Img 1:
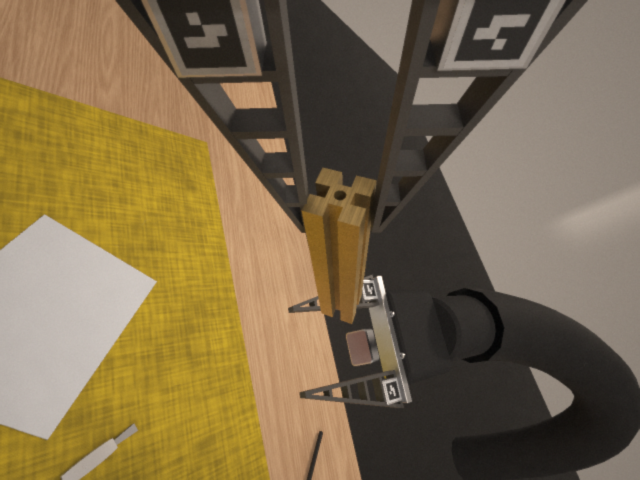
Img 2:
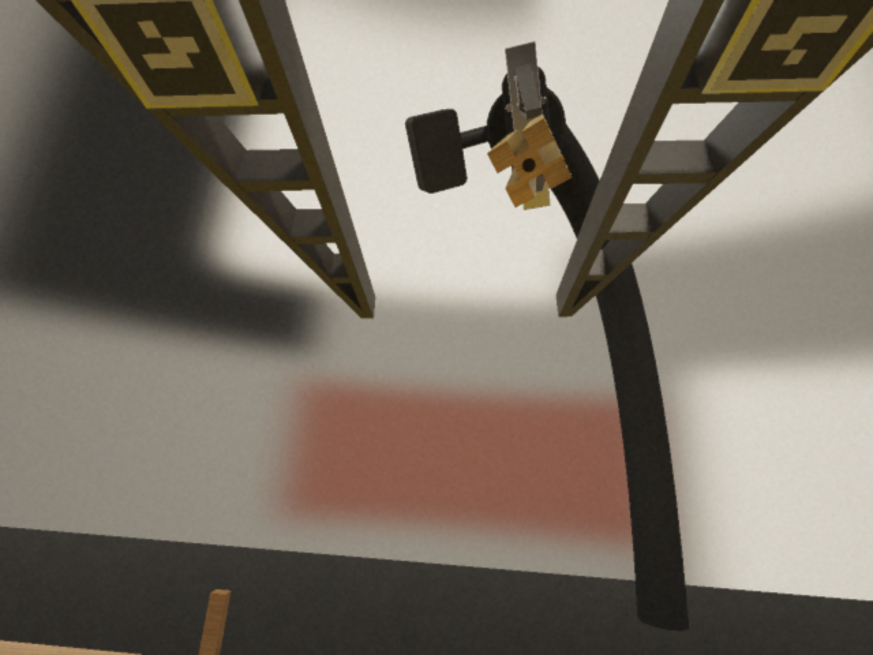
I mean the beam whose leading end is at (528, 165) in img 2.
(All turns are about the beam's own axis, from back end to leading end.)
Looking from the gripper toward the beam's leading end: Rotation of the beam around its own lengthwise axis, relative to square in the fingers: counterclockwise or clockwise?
clockwise

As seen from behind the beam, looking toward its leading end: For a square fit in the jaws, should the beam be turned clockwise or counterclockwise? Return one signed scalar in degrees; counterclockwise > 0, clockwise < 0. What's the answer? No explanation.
20
